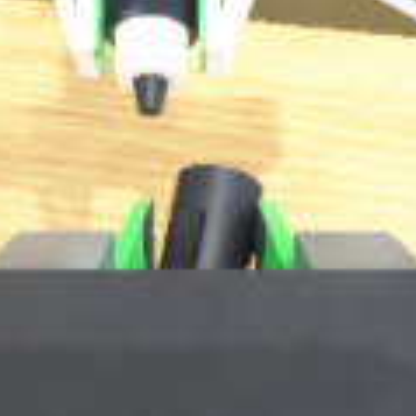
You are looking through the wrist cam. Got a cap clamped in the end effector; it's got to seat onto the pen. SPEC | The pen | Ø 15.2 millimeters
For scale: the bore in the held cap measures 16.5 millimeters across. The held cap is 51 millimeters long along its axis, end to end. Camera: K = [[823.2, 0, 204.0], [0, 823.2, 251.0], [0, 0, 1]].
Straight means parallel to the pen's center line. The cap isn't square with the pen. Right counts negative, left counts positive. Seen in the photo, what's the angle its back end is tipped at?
10.7°
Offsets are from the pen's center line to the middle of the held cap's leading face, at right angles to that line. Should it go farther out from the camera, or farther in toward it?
Farther in toward the camera, 15 mm.
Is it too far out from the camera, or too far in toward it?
Too far out from the camera, 15 mm.
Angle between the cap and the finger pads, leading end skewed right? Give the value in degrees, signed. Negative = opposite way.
+10.6
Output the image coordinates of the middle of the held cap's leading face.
x=221, y=181
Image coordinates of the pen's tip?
x=150, y=112
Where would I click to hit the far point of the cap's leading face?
x=219, y=195
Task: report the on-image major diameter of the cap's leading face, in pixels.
87
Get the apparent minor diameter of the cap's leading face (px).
30
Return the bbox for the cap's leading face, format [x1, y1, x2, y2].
[178, 163, 264, 197]
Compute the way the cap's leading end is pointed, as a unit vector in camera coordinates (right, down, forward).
[0.18, -0.95, 0.26]
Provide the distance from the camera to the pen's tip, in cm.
16.8 cm
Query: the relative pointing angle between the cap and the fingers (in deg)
62.0
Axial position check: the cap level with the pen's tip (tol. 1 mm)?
No
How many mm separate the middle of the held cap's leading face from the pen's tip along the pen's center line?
9 mm
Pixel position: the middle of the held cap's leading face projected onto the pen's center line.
x=149, y=155
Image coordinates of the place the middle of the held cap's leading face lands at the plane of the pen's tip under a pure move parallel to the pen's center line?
x=220, y=141
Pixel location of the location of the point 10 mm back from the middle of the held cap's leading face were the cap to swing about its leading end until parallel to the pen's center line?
x=221, y=225
